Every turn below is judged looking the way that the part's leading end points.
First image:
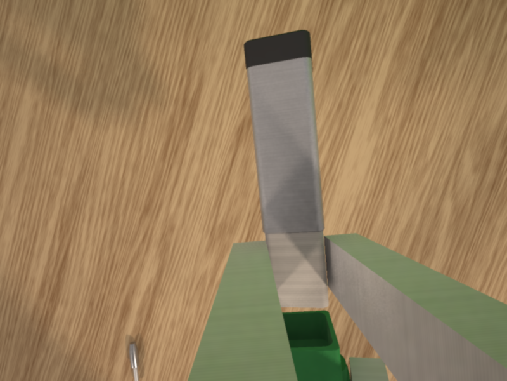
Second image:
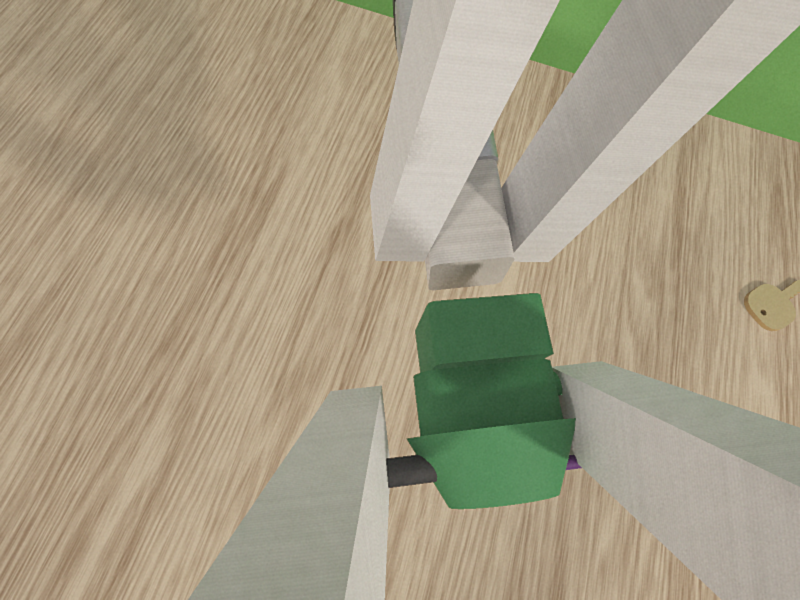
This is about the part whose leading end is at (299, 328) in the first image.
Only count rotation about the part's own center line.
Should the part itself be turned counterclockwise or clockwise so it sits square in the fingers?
counterclockwise

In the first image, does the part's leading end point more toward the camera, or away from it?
toward
